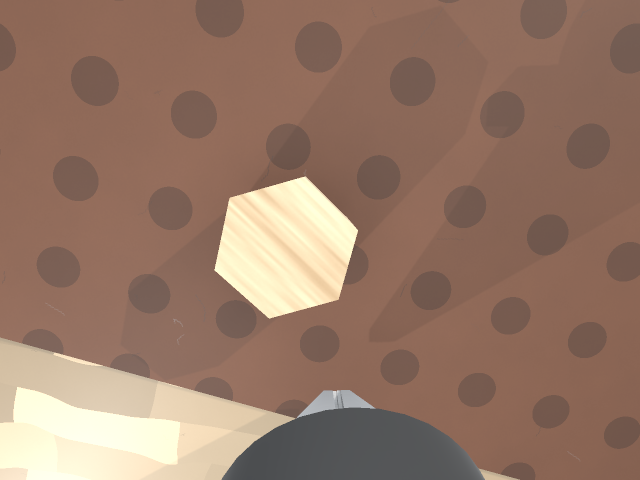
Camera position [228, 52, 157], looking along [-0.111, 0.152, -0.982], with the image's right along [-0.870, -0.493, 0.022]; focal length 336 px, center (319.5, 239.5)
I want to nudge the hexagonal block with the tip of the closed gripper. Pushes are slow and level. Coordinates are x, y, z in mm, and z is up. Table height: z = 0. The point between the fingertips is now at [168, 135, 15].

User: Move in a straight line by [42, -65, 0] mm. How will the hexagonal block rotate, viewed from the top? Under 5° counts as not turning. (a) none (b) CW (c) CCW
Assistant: c

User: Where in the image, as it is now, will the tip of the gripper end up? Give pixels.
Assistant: [327, 236]

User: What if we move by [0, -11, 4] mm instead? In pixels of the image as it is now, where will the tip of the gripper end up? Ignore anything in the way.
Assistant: [349, 380]
